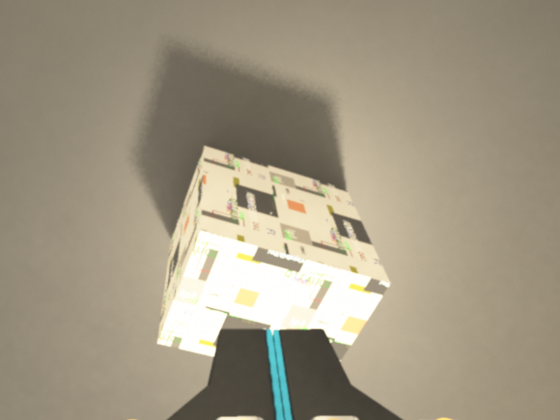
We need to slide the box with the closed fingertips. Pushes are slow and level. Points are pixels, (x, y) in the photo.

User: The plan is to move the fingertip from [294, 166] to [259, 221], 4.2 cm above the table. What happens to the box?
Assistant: It slides, and turns counterclockwise by about 20° (seen from above).
